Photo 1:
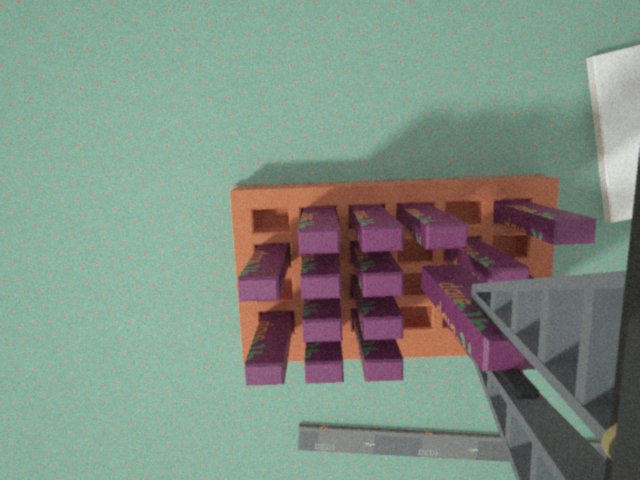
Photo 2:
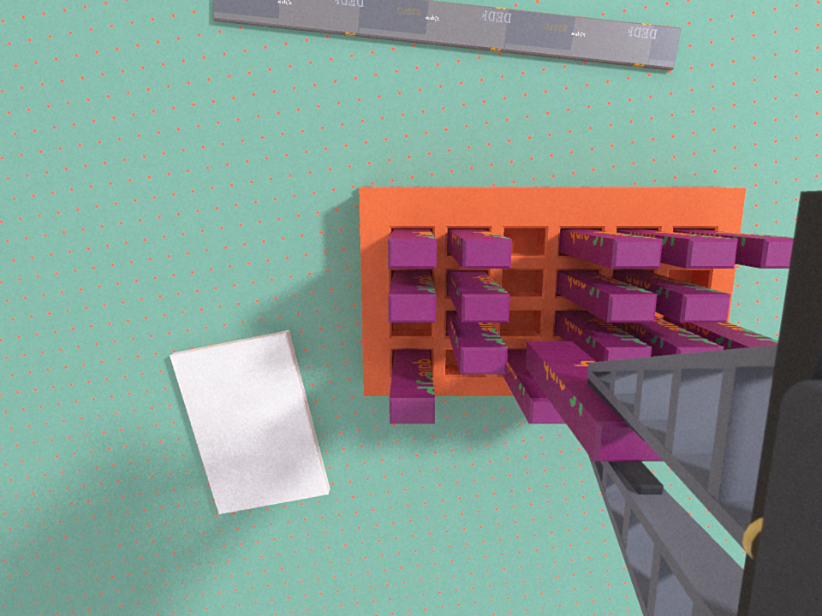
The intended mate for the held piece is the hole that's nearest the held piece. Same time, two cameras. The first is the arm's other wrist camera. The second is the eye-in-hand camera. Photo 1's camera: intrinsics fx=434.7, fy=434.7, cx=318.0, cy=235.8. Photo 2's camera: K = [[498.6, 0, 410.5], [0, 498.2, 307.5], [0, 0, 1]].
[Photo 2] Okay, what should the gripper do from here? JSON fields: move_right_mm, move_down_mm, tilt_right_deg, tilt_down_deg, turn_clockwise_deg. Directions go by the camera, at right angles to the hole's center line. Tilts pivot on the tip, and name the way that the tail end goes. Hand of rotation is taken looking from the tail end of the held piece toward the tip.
{"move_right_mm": 0.3, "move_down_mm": 0.0, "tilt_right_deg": 0, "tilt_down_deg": 0, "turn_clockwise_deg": 0}
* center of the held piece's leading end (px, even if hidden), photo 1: x=440, y=275
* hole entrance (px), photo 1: x=415, y=250
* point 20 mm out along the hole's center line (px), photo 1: x=425, y=260
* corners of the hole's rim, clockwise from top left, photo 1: x=397, y=239, x=433, y=238, x=432, y=261, x=397, y=262
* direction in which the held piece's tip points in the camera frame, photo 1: [0.00, -0.20, 0.98]
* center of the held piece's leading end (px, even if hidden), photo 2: x=547, y=353
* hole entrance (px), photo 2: x=520, y=323
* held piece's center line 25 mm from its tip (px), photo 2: x=570, y=377
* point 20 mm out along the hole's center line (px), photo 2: x=531, y=335
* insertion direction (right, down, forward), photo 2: [0.00, -0.20, 0.98]
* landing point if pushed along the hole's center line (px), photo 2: x=520, y=323
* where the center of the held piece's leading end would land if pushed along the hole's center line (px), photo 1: x=416, y=250
